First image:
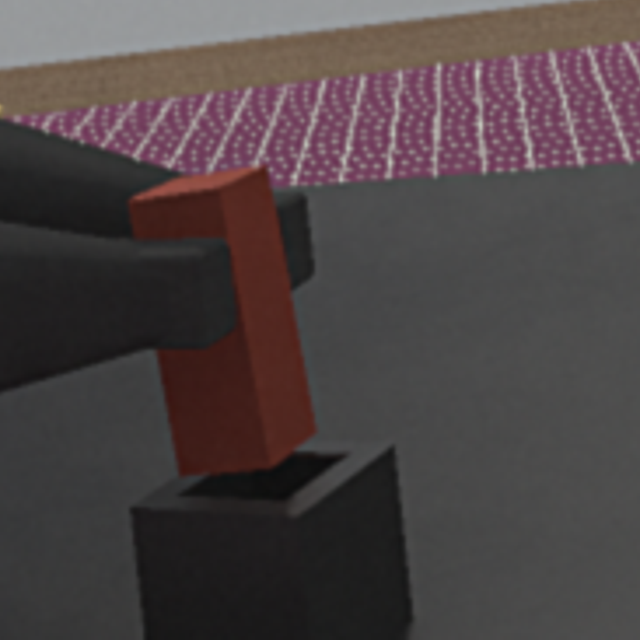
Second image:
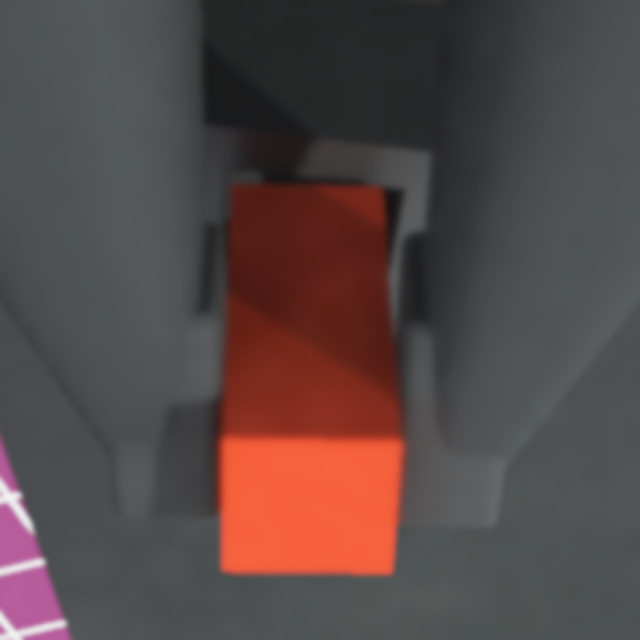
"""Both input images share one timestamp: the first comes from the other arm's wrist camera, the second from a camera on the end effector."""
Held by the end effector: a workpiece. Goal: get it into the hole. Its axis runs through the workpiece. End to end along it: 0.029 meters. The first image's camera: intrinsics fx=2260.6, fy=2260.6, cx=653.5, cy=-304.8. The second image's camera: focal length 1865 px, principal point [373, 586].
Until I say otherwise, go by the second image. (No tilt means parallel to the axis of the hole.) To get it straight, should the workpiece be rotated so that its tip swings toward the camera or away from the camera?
Toward the camera
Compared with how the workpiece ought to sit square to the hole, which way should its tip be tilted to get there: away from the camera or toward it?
Toward it
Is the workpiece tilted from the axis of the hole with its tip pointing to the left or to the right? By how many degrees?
left, 2°
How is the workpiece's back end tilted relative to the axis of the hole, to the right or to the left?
right
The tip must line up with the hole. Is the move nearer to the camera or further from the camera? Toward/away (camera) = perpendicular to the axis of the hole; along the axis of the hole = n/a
further
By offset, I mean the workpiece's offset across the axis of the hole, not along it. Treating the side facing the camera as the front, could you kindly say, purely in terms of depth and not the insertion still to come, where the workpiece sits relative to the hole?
In front of it
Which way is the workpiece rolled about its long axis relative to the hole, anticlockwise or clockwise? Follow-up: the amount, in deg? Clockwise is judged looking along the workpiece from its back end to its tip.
anticlockwise, 5°
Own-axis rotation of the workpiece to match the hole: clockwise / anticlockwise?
clockwise
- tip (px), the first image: [249, 454]
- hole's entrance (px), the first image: [265, 474]
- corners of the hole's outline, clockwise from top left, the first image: [182, 494], [247, 450], [345, 455], [284, 499]
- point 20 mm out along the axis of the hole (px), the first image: [244, 285]
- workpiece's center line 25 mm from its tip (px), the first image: [205, 218]
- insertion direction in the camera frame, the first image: [0.11, 0.99, 0.02]
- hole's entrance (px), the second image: [304, 250]
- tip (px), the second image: [305, 249]
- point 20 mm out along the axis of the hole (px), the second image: [297, 438]
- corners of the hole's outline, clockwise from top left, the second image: [229, 173], [398, 193], [374, 321], [215, 303]
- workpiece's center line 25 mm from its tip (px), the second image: [309, 468]
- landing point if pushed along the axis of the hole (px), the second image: [306, 232]
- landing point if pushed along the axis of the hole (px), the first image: [251, 473]
